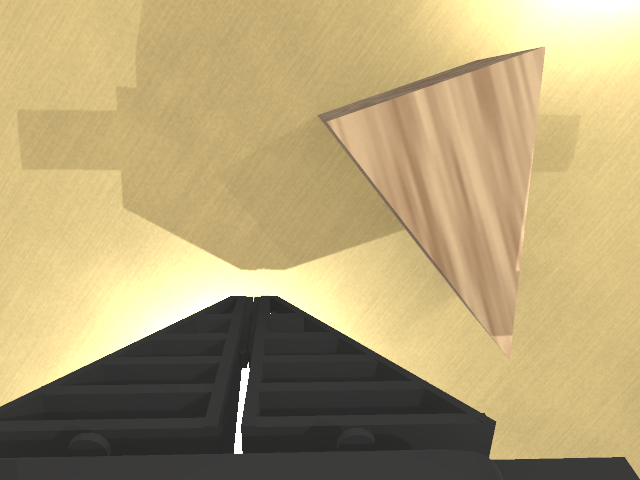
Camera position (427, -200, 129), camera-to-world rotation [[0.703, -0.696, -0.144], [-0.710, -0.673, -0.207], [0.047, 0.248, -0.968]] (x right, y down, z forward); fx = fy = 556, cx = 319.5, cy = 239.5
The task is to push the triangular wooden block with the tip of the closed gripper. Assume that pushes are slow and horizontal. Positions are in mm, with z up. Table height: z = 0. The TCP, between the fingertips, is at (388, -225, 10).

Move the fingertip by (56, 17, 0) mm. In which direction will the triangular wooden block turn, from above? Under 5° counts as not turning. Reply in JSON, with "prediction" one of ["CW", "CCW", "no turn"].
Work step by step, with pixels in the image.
The push goes from (254, 303) to (379, 65).
In the image, it goes mostly up.
The center of mass is at (436, 171). Projected to the push's height, it's at (427, 166).
The push's line passes left of the center of mass.
Pushing up, left of the center of mass, turns it clockwise.
Answer: {"prediction": "CW"}

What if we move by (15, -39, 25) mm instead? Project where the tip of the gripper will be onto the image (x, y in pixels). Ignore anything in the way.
(445, 428)

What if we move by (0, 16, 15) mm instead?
(189, 277)
